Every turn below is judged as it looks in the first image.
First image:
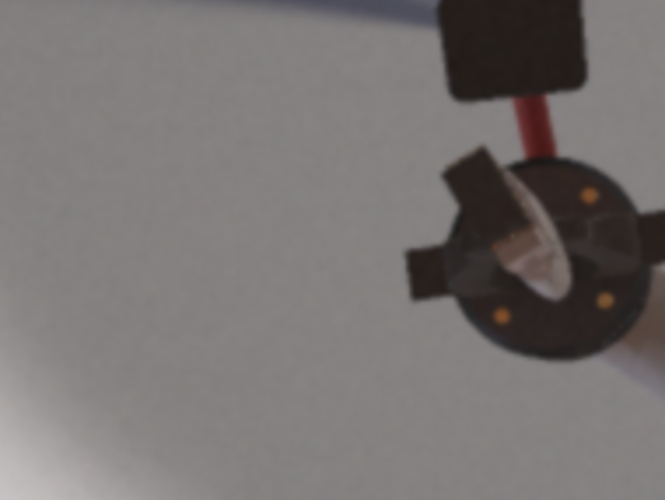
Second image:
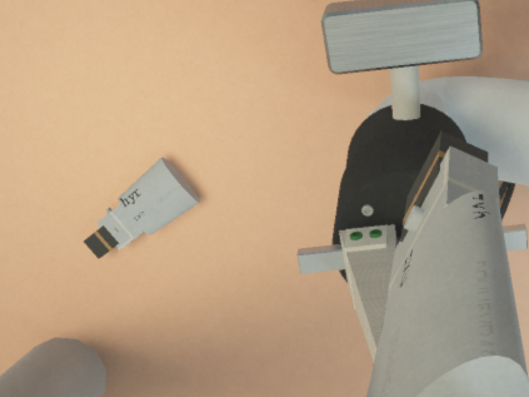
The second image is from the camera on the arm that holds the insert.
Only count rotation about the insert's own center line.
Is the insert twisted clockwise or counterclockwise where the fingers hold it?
counterclockwise
